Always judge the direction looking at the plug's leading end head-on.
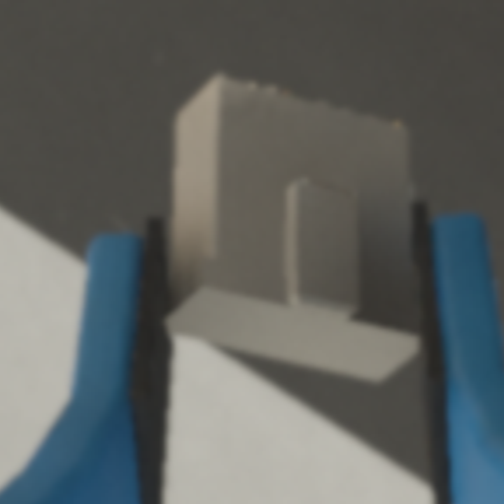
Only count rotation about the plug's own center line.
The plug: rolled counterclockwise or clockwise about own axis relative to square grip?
Counterclockwise
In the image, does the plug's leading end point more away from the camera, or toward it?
Away
